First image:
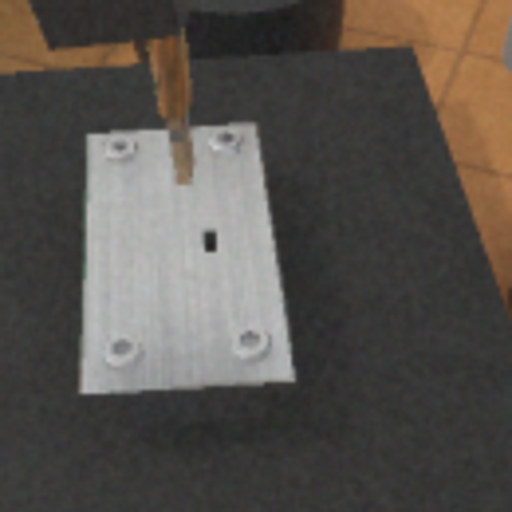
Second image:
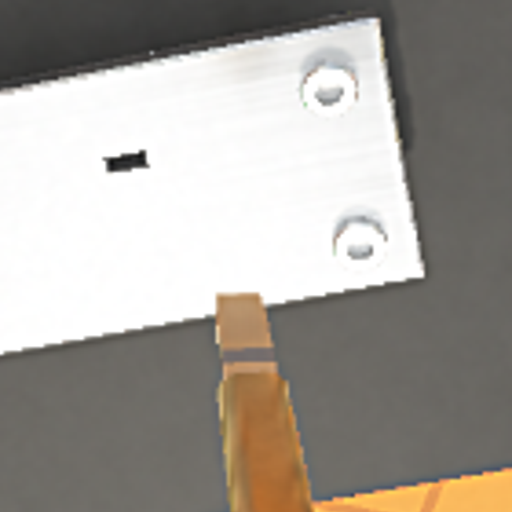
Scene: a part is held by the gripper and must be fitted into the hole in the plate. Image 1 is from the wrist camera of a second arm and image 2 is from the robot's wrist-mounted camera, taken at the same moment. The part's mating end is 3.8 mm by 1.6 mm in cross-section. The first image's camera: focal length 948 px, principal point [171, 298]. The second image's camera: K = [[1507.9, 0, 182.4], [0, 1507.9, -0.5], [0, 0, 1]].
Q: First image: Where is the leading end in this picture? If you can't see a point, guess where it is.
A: [186, 174]
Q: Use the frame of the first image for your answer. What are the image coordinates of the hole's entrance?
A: [210, 241]
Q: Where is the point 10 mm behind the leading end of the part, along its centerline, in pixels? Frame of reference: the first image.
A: [176, 111]
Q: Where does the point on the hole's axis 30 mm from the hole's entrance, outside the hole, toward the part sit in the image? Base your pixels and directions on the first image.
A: [204, 66]
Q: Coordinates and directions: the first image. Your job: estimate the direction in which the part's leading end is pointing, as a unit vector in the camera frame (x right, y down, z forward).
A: [0.11, 0.60, 0.79]
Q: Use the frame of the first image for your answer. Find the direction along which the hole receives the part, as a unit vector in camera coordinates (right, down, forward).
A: [0.05, 0.65, 0.76]
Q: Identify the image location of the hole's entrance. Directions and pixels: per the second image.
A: [126, 162]
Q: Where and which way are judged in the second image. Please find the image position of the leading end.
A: [237, 299]
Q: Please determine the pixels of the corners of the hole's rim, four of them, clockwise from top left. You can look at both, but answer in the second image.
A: [102, 157], [145, 149], [150, 167], [107, 175]
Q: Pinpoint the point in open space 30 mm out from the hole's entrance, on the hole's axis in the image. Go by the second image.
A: [112, 353]
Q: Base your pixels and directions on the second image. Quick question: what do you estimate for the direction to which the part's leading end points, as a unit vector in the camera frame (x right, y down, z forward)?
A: [-0.07, -0.42, 0.91]
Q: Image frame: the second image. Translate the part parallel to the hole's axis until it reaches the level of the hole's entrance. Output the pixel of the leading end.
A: [229, 172]
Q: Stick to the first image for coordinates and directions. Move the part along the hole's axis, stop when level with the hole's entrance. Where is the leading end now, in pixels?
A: [192, 290]
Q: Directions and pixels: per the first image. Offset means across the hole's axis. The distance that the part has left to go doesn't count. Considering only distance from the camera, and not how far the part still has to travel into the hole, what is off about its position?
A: It is too close to the camera
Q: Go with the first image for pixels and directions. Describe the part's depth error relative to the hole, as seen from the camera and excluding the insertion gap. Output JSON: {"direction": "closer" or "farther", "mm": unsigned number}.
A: {"direction": "closer", "mm": 9.3}
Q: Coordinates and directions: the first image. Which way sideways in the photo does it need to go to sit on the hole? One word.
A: right
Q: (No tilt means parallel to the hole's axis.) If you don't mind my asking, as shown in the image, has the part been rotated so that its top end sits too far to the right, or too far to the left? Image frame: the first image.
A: Its top end sits 4° too far to the left.
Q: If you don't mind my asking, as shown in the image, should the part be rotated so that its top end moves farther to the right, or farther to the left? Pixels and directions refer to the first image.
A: Its top end should move 4° farther to the right.
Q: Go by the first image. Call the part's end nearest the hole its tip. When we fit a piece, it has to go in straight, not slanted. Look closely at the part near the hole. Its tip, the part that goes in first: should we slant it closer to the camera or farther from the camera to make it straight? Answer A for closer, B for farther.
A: A
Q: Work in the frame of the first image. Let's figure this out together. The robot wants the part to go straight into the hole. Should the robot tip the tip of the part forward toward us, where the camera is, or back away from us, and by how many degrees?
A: Forward toward us, 3 degrees.
